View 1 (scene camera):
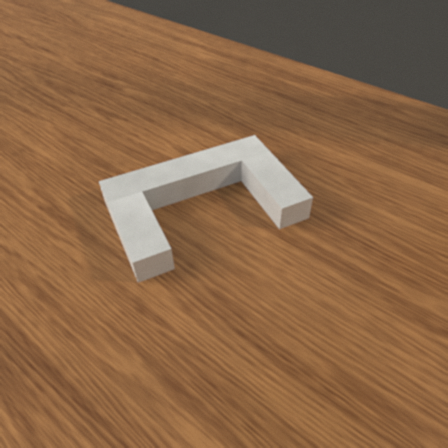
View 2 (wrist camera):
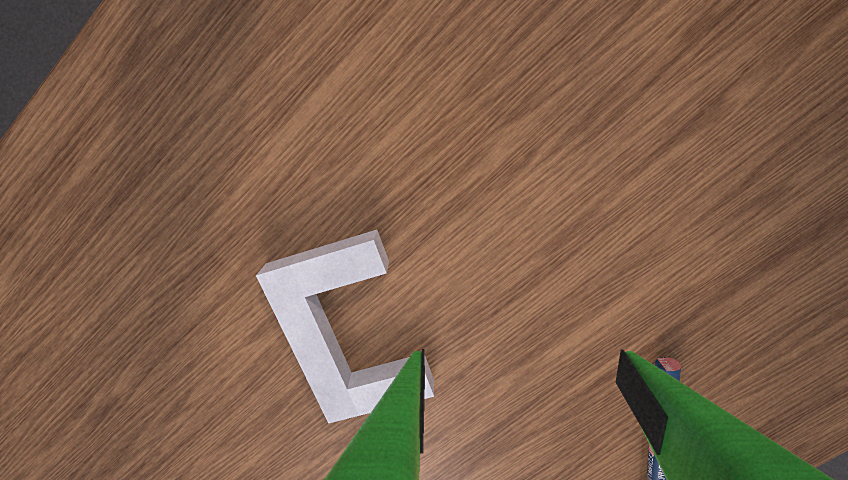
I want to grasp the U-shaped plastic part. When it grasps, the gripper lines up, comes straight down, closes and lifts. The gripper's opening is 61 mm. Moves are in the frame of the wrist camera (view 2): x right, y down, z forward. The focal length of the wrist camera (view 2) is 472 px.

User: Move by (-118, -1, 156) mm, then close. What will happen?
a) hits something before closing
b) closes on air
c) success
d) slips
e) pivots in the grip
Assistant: c
